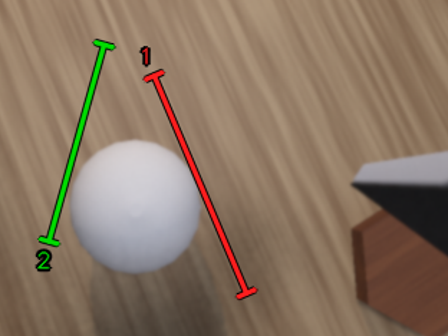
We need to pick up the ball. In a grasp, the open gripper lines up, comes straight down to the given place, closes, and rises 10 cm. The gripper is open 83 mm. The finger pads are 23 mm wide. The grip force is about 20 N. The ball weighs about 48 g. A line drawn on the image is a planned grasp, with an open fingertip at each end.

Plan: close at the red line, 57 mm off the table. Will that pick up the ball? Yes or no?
No
